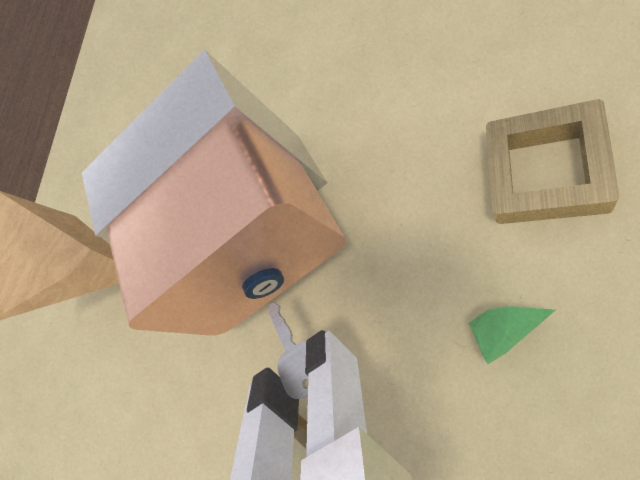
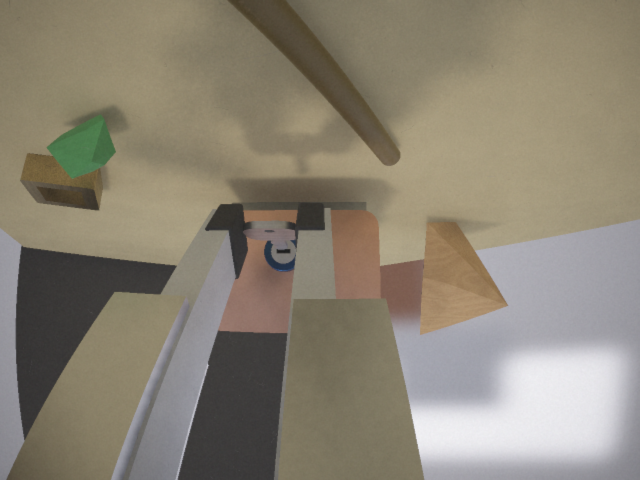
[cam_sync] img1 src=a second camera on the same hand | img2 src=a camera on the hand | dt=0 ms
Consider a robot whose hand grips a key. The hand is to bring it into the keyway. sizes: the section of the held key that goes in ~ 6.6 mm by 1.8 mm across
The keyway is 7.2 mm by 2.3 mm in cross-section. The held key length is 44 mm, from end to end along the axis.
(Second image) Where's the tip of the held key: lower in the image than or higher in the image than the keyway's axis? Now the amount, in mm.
Higher, 0.1 mm
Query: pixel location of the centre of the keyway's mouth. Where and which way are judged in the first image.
(265, 287)
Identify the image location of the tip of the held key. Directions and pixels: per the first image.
(272, 303)
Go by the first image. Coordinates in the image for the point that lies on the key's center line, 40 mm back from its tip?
(307, 384)
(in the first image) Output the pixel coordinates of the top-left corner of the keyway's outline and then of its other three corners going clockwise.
(258, 291), (269, 283), (272, 283), (261, 292)
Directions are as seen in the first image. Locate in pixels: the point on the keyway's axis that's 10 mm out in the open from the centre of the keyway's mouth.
(272, 305)
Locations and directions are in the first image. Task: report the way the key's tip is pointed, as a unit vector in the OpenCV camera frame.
[-0.43, -0.77, 0.47]
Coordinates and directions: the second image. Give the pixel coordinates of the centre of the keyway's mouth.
(283, 251)
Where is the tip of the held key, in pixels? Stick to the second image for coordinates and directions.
(281, 247)
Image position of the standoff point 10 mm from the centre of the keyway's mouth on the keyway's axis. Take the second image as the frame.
(281, 247)
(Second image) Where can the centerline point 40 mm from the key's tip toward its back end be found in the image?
(269, 227)
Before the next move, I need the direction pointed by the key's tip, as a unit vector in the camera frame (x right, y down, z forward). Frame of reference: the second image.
[0.00, 0.21, 0.98]
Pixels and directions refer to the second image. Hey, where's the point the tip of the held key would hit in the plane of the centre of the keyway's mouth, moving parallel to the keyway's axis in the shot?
(283, 250)
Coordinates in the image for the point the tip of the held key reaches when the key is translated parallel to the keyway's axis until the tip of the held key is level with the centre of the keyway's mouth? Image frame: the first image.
(265, 287)
